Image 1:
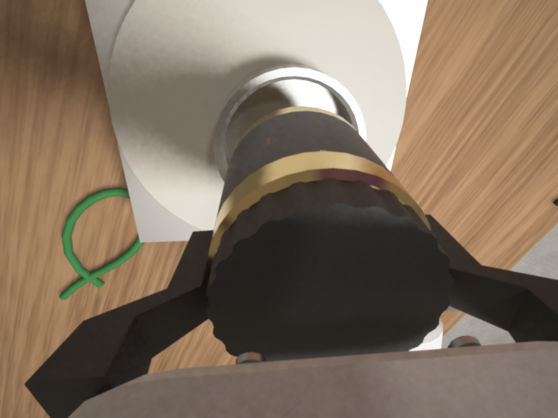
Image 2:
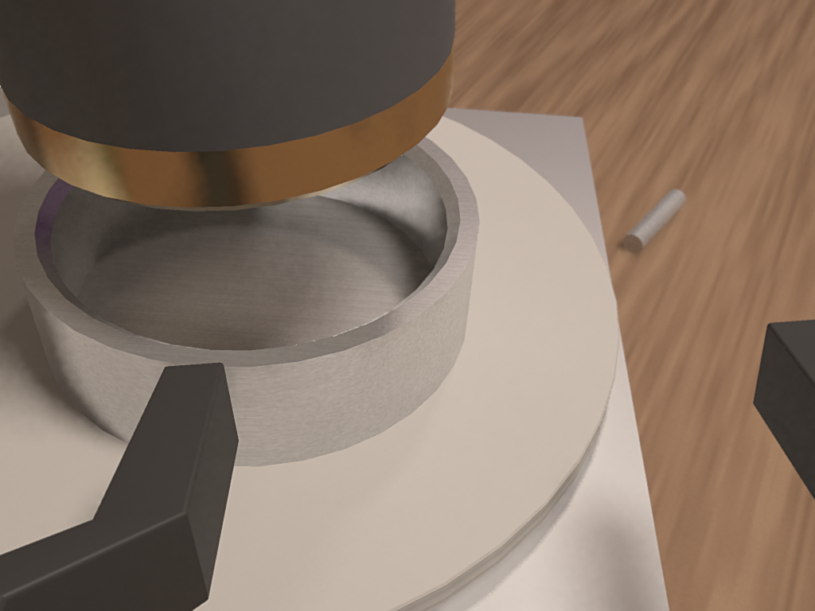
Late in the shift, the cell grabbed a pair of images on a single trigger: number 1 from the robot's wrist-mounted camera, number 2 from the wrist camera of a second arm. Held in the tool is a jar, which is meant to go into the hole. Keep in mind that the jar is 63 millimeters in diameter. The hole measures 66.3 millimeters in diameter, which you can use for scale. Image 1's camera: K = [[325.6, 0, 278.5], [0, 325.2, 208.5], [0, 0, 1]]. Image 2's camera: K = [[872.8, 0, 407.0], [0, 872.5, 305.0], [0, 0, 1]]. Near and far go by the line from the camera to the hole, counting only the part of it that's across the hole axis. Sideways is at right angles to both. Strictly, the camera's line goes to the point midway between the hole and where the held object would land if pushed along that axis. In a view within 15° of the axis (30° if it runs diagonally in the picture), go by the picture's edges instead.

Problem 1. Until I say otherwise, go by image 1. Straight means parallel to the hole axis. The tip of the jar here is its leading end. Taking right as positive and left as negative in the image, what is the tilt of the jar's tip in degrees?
3°
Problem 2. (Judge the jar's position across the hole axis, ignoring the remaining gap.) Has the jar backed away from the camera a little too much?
Yes
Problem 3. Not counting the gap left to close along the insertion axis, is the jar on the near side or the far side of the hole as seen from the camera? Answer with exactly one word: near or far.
far
